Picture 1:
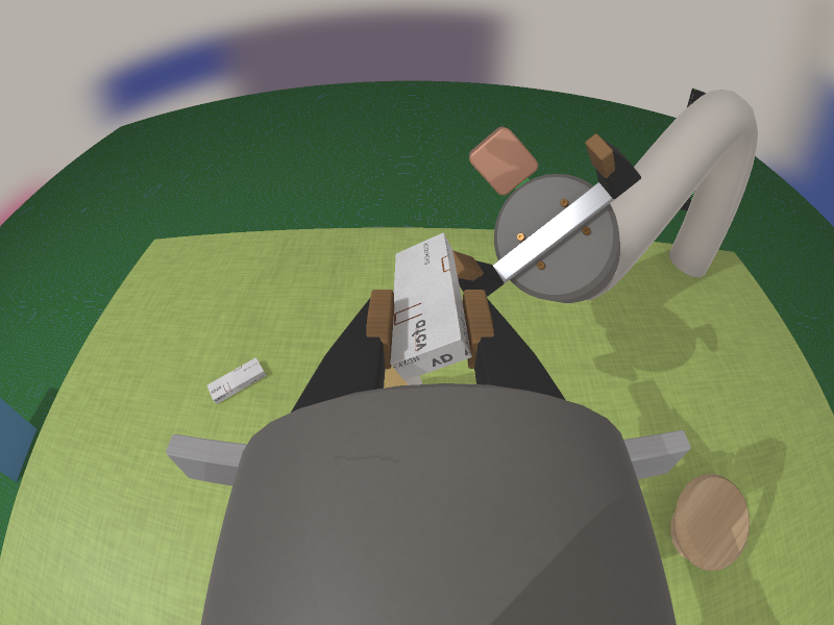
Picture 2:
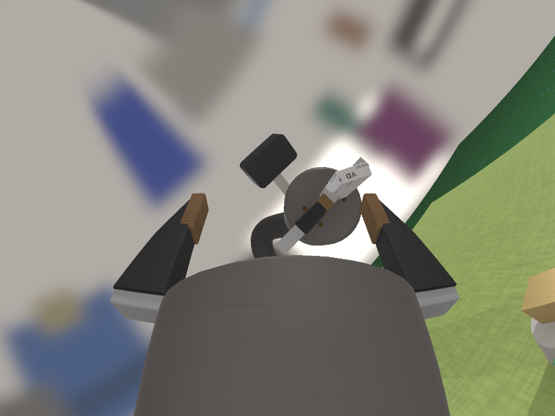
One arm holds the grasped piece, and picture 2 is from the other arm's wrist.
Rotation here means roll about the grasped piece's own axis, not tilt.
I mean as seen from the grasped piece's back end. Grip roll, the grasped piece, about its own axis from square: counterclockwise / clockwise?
Counterclockwise
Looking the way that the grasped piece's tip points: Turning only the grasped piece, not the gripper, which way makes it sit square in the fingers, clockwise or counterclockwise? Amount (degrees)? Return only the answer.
Clockwise, 26.7°
